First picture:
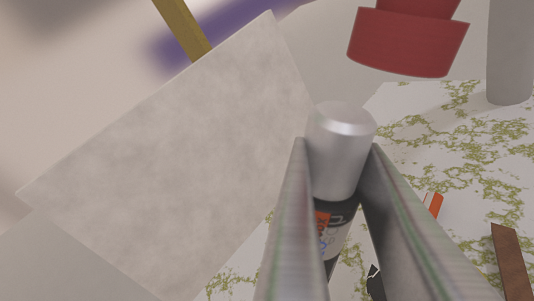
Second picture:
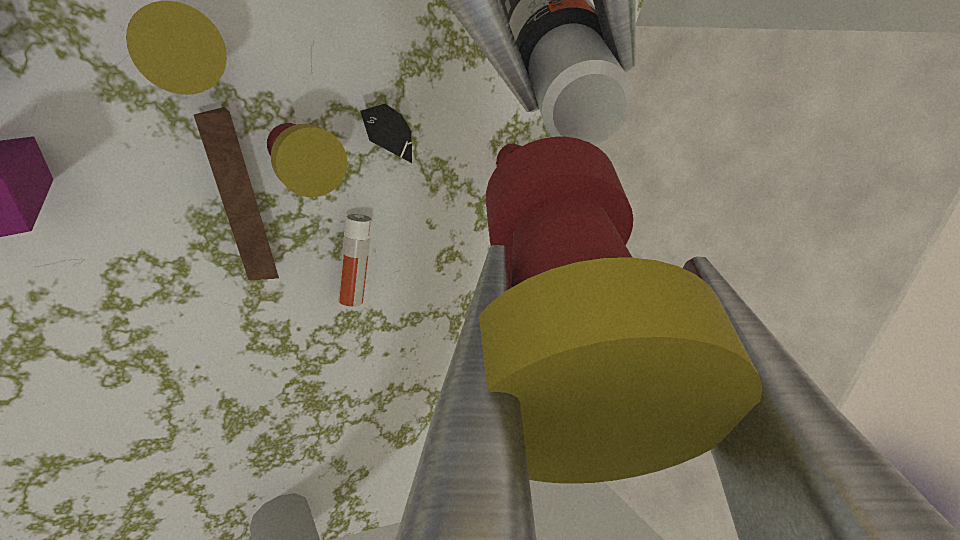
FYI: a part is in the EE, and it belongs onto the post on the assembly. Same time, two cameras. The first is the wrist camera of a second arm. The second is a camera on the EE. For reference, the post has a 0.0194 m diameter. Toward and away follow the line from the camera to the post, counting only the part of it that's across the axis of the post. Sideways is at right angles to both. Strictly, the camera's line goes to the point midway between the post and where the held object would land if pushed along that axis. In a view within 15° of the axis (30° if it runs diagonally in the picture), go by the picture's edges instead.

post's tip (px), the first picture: (344, 111)
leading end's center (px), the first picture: (394, 63)
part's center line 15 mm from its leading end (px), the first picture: (414, 3)
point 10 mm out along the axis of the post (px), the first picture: (354, 76)
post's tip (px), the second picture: (589, 110)
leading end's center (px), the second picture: (550, 194)
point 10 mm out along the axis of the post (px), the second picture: (600, 133)
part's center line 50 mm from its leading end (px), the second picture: (607, 414)
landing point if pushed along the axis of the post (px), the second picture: (541, 162)
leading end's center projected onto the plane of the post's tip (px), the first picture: (379, 104)

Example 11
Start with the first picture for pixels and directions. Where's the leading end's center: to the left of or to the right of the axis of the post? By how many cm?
right, 0.89 cm

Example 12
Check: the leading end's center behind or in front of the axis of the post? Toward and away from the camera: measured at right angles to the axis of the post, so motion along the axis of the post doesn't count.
behind

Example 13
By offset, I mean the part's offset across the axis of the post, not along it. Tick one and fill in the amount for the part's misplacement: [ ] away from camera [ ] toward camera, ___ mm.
Away from camera, 12.2 mm

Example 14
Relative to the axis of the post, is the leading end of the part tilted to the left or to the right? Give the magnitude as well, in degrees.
0°

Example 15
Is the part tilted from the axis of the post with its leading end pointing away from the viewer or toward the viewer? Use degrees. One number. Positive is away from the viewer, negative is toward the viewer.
-2
